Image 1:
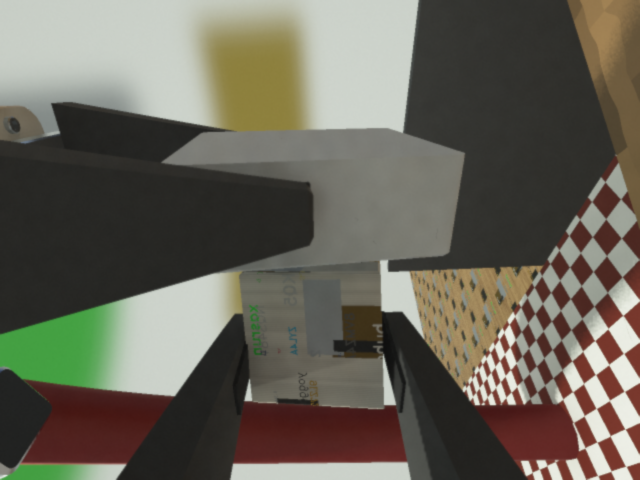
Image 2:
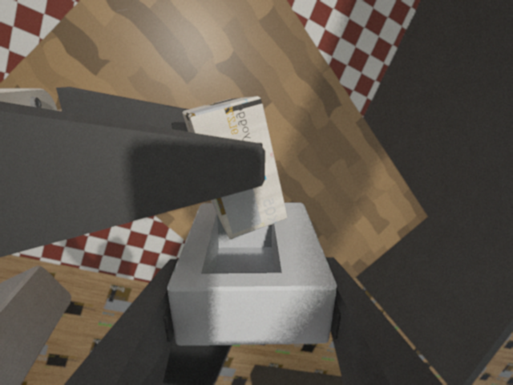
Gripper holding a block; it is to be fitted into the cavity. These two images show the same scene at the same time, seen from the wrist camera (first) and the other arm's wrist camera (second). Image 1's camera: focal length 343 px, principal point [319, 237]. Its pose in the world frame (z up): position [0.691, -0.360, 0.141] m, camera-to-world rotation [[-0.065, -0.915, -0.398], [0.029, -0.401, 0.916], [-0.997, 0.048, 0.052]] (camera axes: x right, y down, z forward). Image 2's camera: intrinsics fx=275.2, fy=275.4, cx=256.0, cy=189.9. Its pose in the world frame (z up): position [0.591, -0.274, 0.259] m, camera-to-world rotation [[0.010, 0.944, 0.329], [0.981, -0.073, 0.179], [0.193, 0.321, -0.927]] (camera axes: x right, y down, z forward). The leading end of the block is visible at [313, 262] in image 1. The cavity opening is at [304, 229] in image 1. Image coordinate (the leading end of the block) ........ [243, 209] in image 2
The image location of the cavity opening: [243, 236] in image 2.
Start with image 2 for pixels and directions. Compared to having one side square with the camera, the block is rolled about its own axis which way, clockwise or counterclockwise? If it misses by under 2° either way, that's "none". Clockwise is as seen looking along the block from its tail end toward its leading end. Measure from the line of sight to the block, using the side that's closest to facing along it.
Counterclockwise

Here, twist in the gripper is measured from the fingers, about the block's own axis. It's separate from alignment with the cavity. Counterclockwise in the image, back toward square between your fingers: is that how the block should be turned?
No

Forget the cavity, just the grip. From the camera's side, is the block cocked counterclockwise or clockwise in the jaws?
counterclockwise

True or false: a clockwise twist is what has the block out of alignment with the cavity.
False

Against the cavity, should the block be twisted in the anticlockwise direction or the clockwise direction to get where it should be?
clockwise

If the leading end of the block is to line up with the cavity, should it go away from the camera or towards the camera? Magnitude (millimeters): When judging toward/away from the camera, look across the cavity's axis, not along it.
2.8 mm towards

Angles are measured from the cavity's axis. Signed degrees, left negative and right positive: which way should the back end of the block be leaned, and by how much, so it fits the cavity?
+13°

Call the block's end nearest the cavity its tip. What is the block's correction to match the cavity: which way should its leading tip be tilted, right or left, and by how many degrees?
Left, 13 degrees
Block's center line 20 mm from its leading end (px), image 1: [317, 318]
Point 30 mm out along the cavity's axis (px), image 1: [306, 308]
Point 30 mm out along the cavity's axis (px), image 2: [242, 172]
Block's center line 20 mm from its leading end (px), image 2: [231, 166]
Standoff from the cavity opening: 12.1 mm
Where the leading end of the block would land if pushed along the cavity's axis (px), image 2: [244, 233]
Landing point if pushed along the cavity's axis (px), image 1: [313, 228]

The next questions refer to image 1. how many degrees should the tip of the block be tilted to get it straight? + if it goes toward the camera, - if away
+13°

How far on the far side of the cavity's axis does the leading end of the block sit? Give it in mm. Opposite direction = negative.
0.7
